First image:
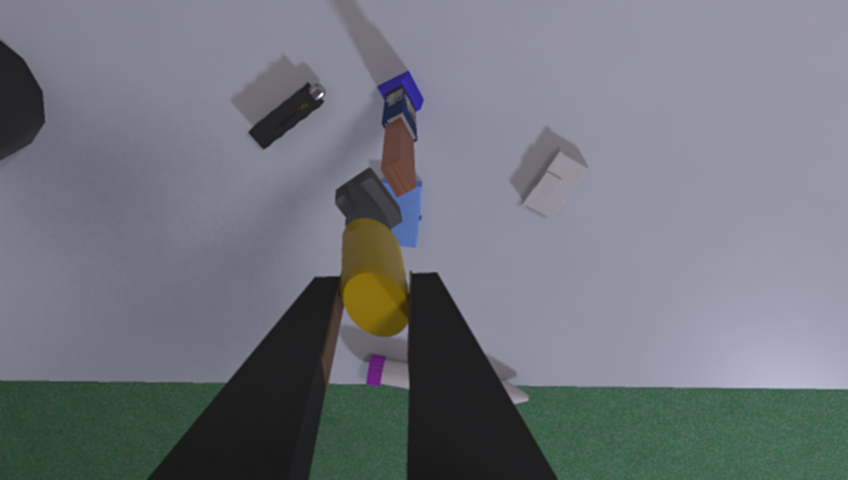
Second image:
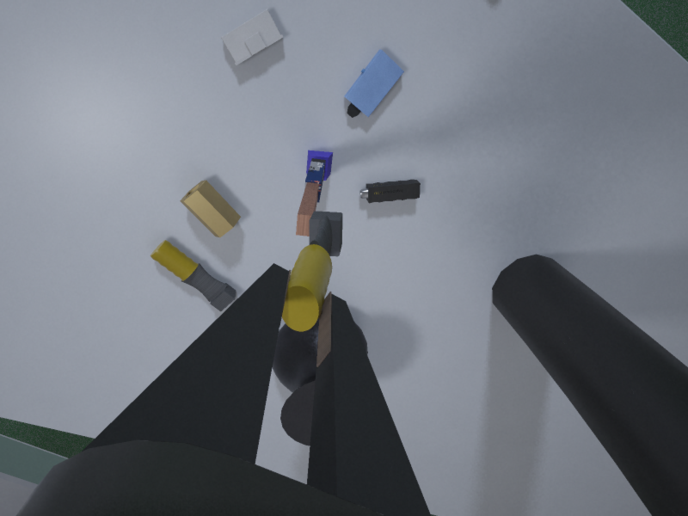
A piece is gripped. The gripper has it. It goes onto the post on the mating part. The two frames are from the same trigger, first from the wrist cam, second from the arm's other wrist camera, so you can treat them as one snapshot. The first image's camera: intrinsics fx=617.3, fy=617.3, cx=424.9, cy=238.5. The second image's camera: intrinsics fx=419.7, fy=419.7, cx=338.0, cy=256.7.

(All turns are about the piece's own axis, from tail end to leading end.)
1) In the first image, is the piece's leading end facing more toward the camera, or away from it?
away
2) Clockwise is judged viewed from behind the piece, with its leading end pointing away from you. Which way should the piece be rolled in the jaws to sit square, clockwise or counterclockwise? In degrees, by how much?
clockwise, 31°
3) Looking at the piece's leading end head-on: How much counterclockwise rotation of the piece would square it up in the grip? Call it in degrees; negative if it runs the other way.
31
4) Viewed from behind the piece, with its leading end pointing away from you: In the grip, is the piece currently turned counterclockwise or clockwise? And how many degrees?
counterclockwise, 31°
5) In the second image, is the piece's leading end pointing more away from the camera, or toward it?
away
